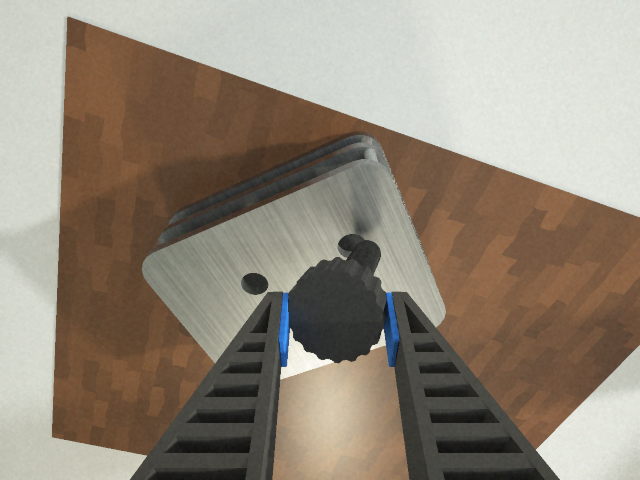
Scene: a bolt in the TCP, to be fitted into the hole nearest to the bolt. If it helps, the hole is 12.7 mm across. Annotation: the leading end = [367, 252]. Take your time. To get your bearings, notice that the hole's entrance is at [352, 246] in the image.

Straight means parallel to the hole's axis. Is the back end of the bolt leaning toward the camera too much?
Yes
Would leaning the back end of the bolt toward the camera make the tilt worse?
Yes
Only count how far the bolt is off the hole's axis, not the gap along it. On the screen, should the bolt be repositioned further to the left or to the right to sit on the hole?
It should be repositioned further to the left.
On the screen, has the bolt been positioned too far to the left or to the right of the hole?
It has been positioned too far to the right.
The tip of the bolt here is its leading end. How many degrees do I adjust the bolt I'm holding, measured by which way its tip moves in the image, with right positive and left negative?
-11.7°
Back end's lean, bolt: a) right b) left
b
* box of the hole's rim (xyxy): [337, 233, 366, 258]
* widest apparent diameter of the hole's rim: 29 px
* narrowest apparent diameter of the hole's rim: 24 px
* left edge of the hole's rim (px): [337, 248]
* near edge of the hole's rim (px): [350, 234]
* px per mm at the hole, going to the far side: 1.9
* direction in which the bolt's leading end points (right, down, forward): [0.25, -0.24, 0.94]
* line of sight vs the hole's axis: 32.4°
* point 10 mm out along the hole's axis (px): [353, 259]
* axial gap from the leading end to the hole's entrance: 5.2 mm
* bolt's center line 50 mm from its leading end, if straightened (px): [381, 337]
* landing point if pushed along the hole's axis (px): [366, 246]
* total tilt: 21.5°
